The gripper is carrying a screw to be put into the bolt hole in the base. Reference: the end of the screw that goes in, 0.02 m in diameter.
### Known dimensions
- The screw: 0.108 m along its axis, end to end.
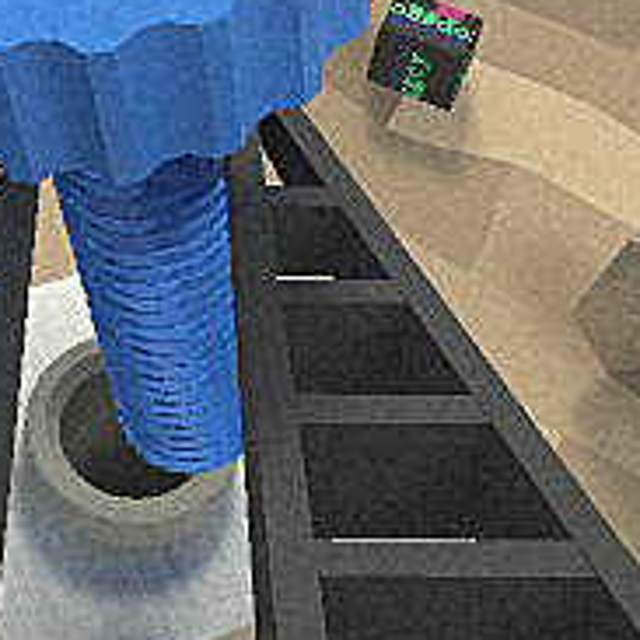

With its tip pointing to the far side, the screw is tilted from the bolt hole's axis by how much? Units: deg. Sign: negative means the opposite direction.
11

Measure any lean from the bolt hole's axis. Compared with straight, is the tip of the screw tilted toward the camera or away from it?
The tip is tilted 11° away from the camera.

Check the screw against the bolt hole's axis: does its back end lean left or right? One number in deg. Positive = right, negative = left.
-10

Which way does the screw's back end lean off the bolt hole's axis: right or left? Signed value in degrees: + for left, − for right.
10

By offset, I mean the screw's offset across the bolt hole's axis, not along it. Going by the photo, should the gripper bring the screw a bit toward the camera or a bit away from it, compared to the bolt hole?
A bit away from the camera, 4.7 mm.

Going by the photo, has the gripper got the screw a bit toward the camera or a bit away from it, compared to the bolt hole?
A bit toward the camera, 4.7 mm.
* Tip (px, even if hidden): (193, 402)
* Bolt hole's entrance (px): (134, 422)
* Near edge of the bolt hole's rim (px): (120, 489)
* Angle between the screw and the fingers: 66°
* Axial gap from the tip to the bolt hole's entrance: 14.4 mm
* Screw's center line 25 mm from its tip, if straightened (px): (219, 281)
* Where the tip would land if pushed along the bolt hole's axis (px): (180, 463)
